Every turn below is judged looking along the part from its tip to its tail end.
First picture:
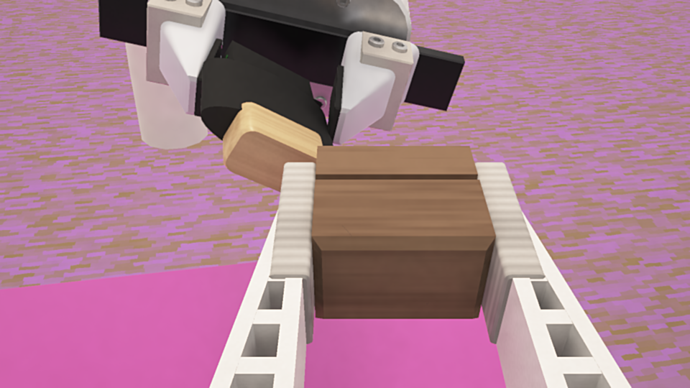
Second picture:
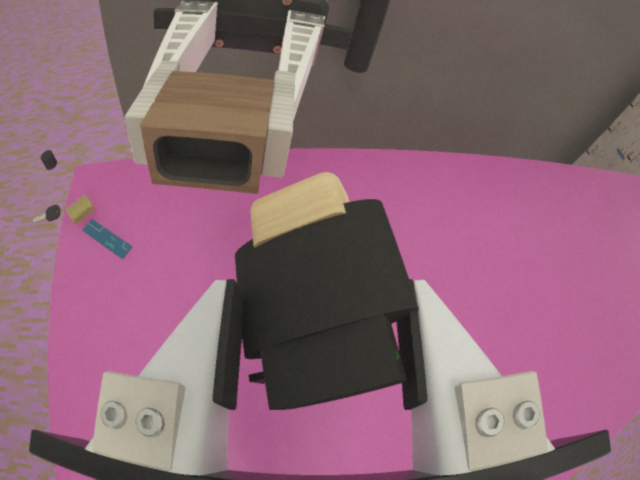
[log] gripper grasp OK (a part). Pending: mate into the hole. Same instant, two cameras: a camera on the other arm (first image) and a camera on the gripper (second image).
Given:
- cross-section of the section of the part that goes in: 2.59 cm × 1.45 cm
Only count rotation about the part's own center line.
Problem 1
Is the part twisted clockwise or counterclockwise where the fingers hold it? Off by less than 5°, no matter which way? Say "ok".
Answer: clockwise
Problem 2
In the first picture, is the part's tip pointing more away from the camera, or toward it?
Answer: toward
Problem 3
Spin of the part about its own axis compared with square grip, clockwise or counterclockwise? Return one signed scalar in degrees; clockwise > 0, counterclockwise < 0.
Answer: 21
